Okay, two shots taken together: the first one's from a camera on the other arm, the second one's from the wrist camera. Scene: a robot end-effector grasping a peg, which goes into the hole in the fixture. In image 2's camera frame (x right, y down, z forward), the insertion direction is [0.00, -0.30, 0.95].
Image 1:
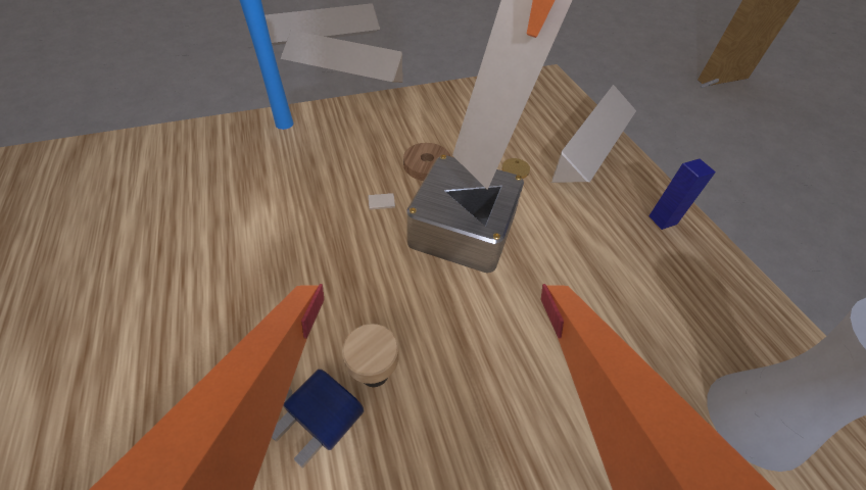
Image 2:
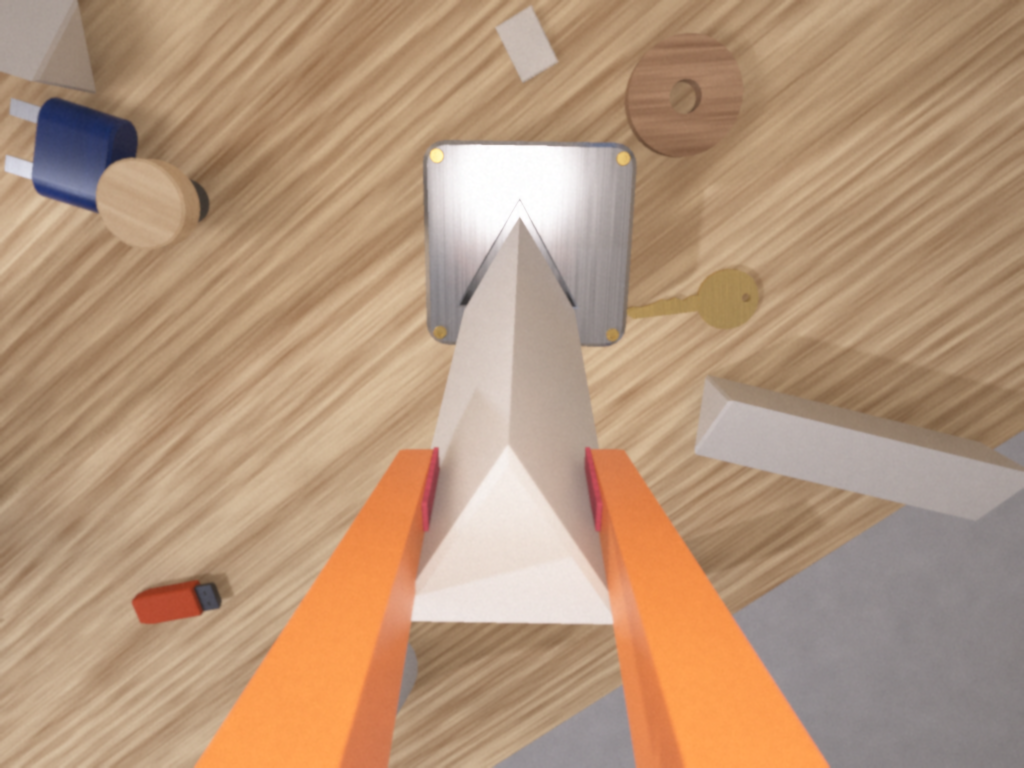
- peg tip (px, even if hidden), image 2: [519, 279]
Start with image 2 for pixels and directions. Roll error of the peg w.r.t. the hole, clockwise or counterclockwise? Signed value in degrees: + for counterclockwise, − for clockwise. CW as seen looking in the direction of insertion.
1
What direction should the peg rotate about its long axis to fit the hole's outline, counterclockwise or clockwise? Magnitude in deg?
1° clockwise
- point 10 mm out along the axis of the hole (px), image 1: [478, 190]
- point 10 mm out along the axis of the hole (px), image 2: [518, 276]
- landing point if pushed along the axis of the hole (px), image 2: [518, 267]
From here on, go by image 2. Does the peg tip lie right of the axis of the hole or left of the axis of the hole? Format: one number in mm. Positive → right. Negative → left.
0.1
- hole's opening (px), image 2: [518, 272]
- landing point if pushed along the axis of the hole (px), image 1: [474, 199]
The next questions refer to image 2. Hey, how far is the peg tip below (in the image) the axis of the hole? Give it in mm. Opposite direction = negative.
-2.0
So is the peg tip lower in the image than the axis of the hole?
no
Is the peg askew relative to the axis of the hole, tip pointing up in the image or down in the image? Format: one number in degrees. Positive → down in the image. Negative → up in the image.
-10
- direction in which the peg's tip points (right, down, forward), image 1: [-0.19, 0.55, 0.81]
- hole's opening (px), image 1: [477, 200]
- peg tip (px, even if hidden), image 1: [480, 167]
